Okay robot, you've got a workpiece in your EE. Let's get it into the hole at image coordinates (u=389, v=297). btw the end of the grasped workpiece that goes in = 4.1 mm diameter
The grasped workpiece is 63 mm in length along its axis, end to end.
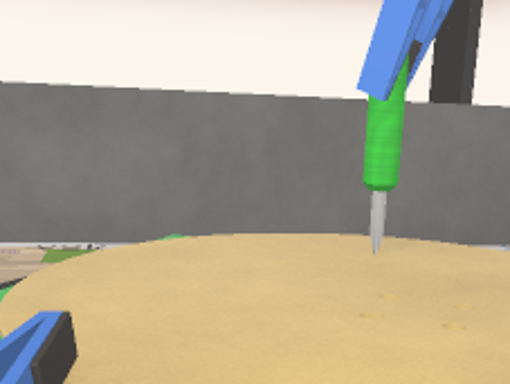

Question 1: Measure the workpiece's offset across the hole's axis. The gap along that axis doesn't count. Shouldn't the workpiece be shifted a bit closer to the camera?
Yes
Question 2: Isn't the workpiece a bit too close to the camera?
No
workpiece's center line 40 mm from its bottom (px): [385, 114]
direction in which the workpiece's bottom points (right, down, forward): [-0.05, 0.95, 0.32]
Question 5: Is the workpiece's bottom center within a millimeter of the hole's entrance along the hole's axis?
yes
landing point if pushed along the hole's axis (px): [374, 256]
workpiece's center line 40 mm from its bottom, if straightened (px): [385, 114]
